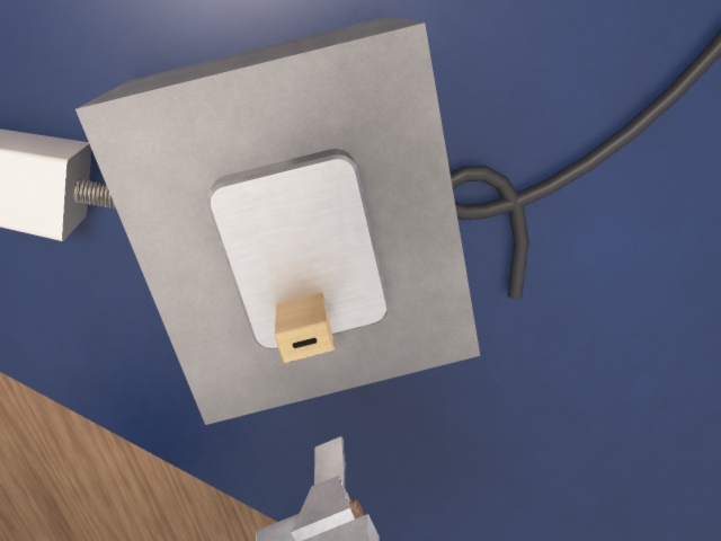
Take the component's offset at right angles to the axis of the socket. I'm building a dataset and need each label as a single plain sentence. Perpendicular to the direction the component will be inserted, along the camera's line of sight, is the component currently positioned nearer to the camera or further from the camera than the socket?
It is positioned nearer to the camera.
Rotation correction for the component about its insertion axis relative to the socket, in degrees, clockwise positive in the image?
+9
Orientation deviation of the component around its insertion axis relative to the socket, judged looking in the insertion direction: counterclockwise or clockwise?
counterclockwise
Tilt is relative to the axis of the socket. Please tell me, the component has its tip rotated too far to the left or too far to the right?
Too far to the right.
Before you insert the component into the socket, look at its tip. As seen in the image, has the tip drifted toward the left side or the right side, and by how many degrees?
The right side, 2 degrees
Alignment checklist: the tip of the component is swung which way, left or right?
right
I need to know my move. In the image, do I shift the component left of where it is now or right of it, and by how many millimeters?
Left of it, 4 mm
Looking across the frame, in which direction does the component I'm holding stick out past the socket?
To the right.
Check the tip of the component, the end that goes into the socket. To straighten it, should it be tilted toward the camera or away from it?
Toward the camera
